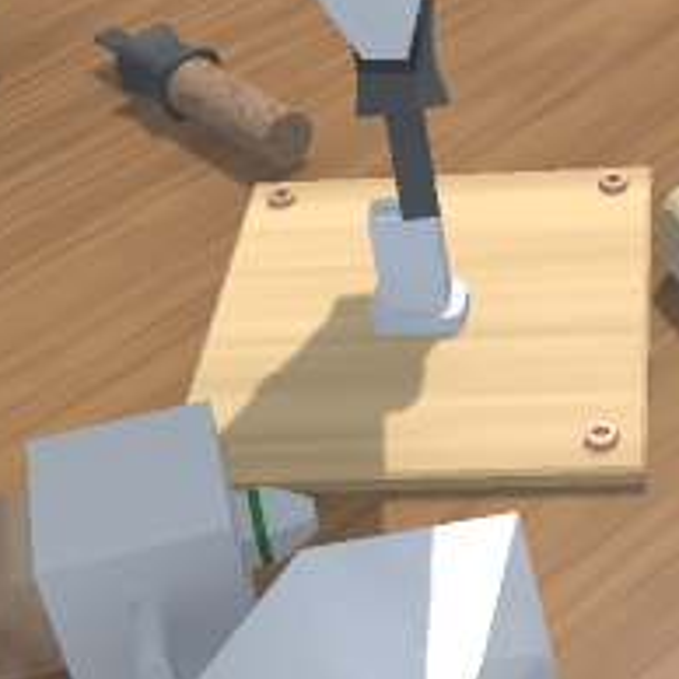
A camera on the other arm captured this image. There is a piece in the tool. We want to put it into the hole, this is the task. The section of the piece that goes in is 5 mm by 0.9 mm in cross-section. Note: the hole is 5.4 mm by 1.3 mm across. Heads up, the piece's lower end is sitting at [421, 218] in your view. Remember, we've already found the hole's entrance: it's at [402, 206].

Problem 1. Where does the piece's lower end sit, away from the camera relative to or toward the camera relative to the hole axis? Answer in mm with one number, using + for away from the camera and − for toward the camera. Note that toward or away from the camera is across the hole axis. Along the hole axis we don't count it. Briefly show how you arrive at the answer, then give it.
Tip at [421, 218], hole at [402, 206]
Gap along the axis ≈ 1.2 mm
Pushed straight in, it lands at [422, 226]
Its miss has a component of 22.8 px toward the camera
Scale that way ≈ 4.33 px/mm
Offset = 22.8 / 4.33 = 5.3 mm
Final answer: -5.3
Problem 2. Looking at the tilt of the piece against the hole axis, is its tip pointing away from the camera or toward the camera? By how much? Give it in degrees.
toward, 26°
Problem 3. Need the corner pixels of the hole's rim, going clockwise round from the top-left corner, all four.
[383, 204], [423, 202], [422, 208], [382, 210]
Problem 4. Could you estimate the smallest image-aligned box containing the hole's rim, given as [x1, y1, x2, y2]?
[382, 202, 423, 210]
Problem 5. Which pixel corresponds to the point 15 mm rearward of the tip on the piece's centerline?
[402, 102]
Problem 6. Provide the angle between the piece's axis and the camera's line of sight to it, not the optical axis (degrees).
82°
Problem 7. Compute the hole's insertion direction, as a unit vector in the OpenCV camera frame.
[0.10, 0.78, 0.62]
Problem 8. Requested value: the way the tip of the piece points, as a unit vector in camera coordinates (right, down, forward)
[0.15, 0.96, 0.22]
